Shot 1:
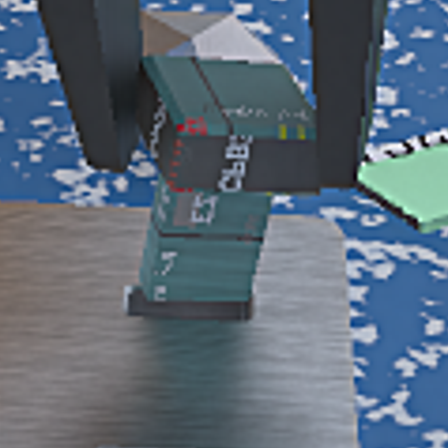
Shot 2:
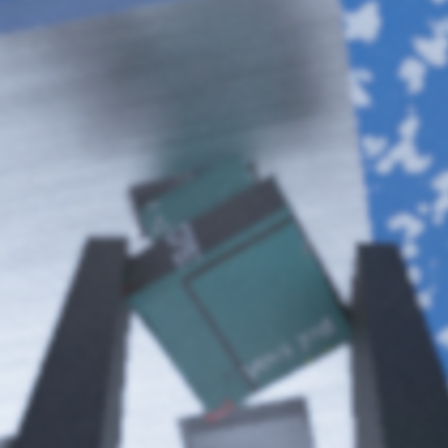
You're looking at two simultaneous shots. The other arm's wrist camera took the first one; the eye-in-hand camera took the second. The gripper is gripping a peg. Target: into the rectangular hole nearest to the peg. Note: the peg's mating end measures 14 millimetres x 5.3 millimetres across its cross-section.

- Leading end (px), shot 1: (193, 289)
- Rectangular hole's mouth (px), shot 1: (188, 302)
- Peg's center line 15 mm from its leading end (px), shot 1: (215, 188)
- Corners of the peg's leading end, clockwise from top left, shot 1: (137, 277), (238, 280), (249, 301), (147, 299)
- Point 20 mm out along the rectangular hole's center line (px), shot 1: (193, 163)
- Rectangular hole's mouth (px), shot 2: (195, 201)
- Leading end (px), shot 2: (198, 196)
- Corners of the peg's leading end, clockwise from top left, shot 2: (139, 209), (238, 151), (256, 184), (159, 240)
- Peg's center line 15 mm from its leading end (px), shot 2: (224, 259)
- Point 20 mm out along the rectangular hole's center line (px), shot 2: (203, 291)
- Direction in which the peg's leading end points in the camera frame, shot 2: [-0.19, -0.59, 0.79]
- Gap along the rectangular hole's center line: 1.3 mm
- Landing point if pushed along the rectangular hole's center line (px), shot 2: (197, 191)
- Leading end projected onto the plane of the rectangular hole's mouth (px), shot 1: (193, 297)
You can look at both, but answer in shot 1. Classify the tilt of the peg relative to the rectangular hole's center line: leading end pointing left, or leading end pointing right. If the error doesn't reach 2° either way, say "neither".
Left
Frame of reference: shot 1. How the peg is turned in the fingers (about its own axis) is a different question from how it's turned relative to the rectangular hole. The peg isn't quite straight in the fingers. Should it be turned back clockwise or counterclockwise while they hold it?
It should be turned back clockwise, 28.6 degrees.
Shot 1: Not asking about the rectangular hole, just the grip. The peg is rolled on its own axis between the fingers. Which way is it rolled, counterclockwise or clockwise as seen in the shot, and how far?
Counterclockwise, 28.6°
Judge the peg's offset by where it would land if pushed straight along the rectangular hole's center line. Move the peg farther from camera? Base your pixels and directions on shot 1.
No
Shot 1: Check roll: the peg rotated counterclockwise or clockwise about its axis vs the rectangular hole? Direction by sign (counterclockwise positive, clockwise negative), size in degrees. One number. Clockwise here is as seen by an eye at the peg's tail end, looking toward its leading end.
17.0
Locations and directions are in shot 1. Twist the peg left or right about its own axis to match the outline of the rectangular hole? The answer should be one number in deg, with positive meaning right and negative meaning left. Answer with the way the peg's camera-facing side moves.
-17.0
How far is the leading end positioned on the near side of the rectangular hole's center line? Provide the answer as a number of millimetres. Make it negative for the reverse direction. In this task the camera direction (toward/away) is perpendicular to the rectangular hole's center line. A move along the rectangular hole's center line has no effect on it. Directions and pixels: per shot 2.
1.4
